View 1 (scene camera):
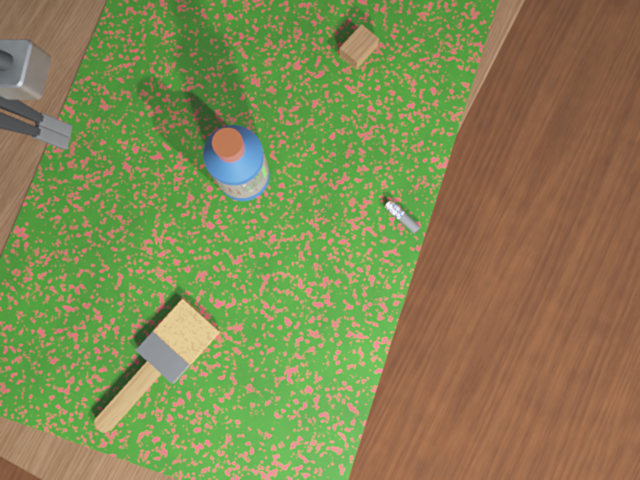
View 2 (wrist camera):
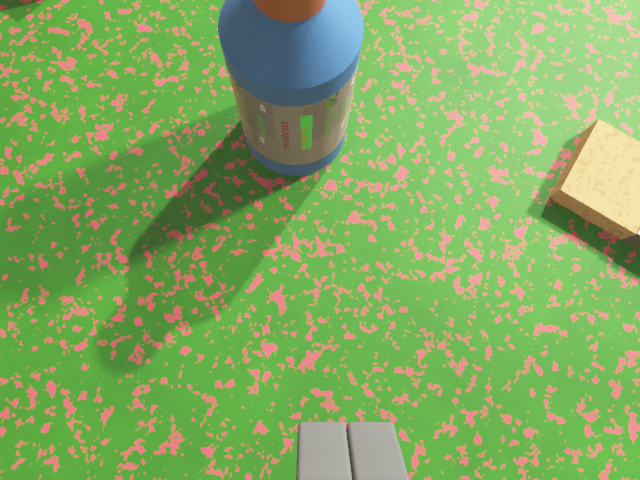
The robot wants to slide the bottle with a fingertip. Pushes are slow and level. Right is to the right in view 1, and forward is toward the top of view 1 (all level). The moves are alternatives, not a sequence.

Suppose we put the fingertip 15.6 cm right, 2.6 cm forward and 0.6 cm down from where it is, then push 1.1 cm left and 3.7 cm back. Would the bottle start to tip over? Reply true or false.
true

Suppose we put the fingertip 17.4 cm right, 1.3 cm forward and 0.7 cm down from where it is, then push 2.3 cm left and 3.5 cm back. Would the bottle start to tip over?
Yes

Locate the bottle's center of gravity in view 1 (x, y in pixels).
(237, 163)

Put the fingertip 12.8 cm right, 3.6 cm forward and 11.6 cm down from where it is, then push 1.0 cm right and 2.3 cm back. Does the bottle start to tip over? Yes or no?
No

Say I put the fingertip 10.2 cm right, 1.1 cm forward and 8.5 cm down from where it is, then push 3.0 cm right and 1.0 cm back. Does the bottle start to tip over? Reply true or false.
false

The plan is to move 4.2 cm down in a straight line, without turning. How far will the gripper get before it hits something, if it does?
All the way

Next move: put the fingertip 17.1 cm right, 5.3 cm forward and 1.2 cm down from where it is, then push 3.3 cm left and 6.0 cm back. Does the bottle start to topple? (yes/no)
yes
